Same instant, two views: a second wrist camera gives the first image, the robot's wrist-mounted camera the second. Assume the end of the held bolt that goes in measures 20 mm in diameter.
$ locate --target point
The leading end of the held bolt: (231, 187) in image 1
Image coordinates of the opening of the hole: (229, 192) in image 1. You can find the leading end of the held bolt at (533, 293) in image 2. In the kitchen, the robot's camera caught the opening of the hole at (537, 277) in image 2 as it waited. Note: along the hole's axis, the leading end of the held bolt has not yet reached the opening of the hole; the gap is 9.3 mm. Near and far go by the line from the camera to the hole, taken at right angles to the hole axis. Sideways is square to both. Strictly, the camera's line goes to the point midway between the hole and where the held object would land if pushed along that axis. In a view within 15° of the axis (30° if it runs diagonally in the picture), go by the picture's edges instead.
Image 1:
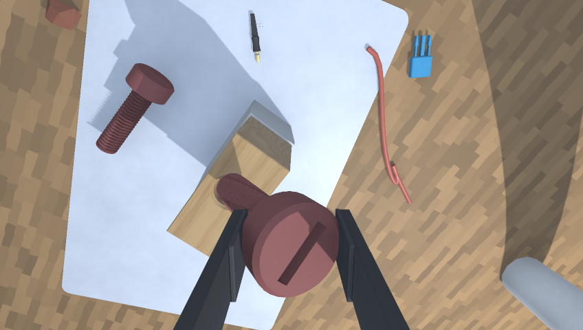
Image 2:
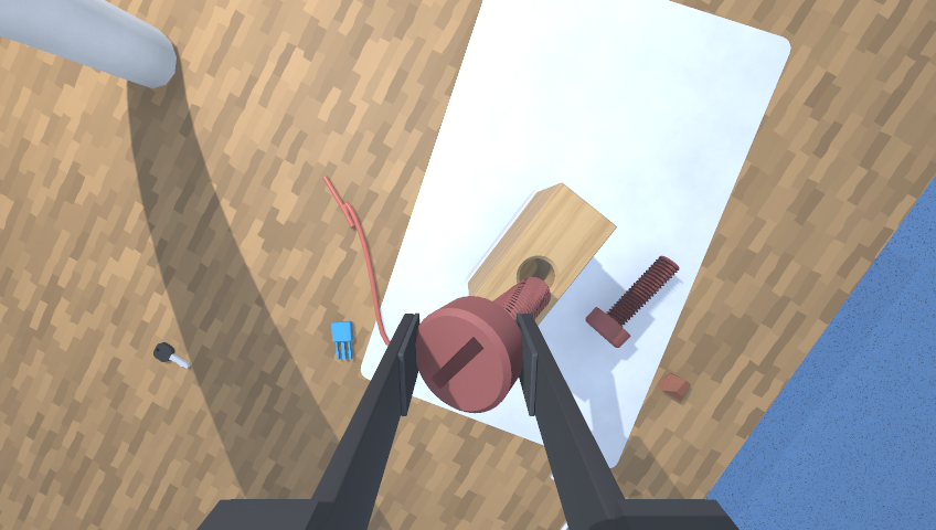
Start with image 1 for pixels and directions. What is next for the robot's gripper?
Tilt the held bolt's rear end 23° to the left and 19° away from the viewer, pivoting on its tip. Shift the held bolt 0.87 cm away from the viewer. Then guide it straight in.
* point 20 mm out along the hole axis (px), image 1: (221, 206)
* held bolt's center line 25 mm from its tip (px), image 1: (245, 200)
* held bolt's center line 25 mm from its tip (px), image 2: (519, 306)
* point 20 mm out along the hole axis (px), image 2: (546, 283)
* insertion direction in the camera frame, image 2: [-0.02, -0.13, 0.99]
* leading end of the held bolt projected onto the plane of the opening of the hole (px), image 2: (530, 289)
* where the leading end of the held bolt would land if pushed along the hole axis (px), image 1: (234, 182)
